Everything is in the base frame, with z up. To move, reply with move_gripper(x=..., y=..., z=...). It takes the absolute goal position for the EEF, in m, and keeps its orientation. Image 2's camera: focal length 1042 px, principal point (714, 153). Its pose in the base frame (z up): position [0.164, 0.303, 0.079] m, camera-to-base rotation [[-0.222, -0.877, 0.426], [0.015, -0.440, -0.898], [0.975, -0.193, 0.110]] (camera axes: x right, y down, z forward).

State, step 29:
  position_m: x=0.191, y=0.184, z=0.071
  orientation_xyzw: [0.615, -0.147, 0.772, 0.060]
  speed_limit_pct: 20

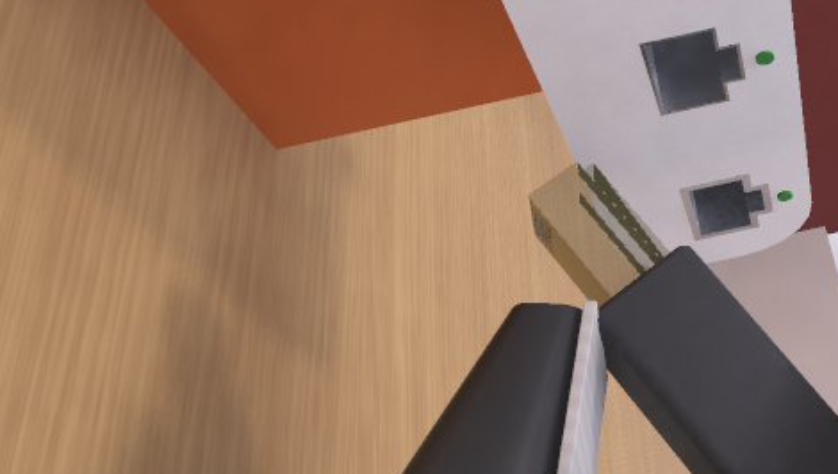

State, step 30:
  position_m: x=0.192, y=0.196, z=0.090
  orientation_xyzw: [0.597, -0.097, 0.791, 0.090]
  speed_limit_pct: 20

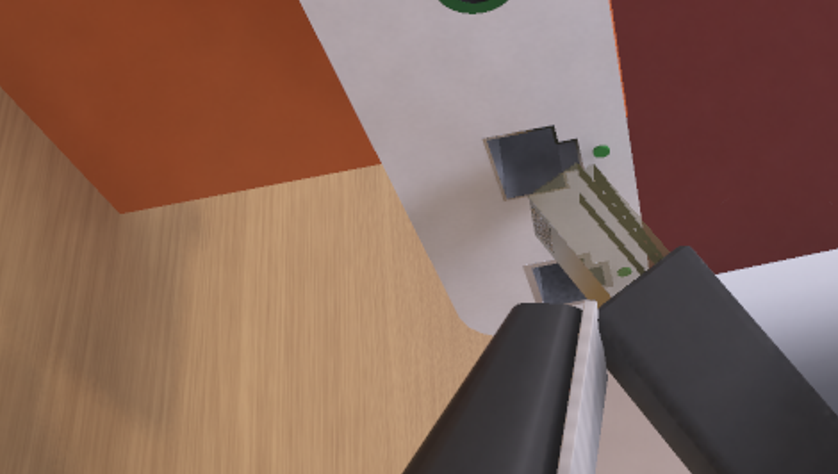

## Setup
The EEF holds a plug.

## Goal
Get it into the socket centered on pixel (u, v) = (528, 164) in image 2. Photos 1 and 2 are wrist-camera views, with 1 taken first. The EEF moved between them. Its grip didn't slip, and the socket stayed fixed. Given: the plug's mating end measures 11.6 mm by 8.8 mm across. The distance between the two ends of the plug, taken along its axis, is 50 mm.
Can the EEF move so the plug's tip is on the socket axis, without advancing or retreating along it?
move_gripper(x=0.192, y=0.196, z=0.088)

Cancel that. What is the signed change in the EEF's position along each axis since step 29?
x=0.001, y=0.012, z=0.019

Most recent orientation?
[0.597, -0.097, 0.791, 0.090]

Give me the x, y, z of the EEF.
x=0.192, y=0.196, z=0.090
